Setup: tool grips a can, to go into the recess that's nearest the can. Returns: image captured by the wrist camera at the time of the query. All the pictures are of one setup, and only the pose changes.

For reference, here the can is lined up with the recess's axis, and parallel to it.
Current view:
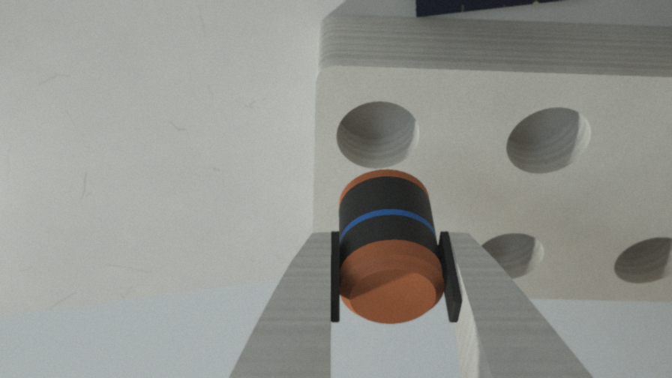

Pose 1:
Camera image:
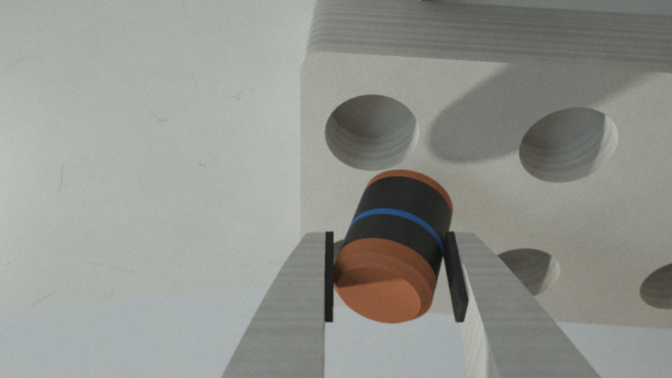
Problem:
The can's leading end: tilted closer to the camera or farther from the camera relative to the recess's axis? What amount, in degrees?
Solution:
0°
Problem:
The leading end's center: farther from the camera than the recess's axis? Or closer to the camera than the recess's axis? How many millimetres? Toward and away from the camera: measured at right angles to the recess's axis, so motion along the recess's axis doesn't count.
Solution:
Farther, 11.9 mm
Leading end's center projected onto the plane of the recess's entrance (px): (407, 171)

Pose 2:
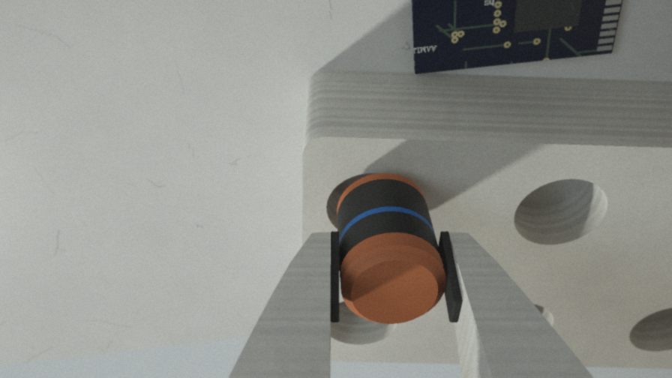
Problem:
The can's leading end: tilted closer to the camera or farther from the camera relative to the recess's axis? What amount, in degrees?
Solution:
Farther, 7°
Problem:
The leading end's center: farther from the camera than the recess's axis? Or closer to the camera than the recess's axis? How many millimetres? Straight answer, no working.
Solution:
Closer, 2.1 mm
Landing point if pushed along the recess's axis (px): (380, 201)

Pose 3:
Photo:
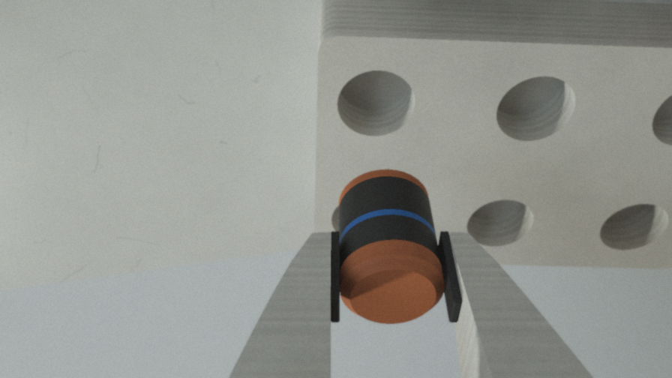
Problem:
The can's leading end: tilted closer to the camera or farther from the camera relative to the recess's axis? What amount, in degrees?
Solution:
0°
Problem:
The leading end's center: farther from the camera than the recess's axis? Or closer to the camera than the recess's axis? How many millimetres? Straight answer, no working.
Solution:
Farther, 0.4 mm
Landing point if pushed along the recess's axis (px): (374, 105)

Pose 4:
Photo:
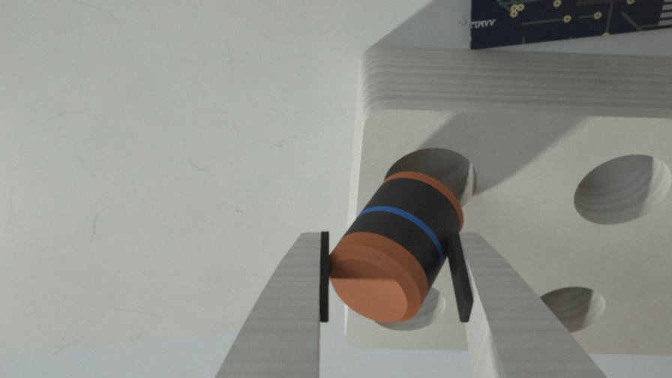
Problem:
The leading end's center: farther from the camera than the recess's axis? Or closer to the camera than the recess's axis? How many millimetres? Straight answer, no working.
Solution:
Farther, 1.7 mm
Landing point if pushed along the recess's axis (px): (420, 192)

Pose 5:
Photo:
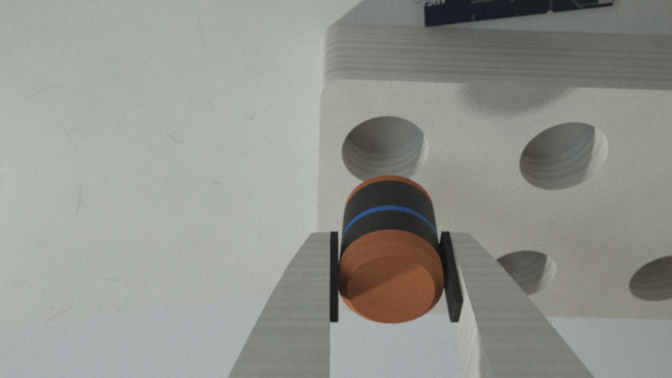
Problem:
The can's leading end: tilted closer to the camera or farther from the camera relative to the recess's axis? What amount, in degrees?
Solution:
Farther, 11°
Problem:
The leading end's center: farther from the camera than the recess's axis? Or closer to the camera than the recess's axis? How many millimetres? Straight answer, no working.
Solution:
Farther, 4.0 mm
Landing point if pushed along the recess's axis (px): (384, 164)

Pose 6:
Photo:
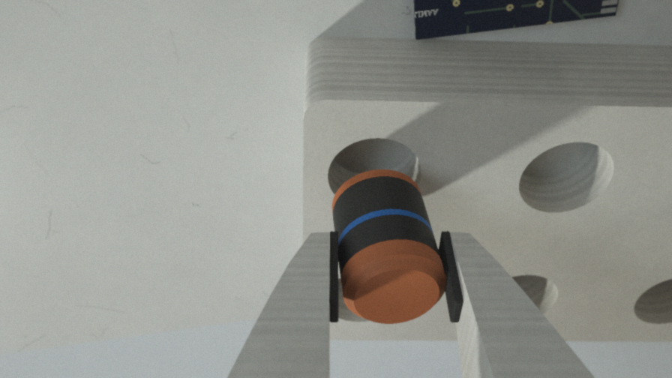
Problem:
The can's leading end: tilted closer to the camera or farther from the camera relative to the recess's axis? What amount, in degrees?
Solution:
Closer, 1°
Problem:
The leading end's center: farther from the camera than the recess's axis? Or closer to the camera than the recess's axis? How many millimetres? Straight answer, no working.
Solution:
Farther, 3.8 mm
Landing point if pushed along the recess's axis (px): (374, 187)

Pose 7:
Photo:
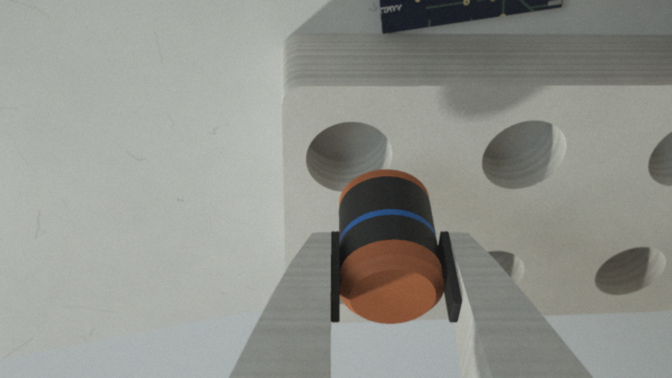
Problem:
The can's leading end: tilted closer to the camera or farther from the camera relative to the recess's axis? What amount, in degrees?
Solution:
Closer, 1°
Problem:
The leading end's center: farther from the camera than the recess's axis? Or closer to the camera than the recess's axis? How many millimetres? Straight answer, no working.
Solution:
Farther, 1.6 mm
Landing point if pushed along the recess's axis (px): (374, 158)
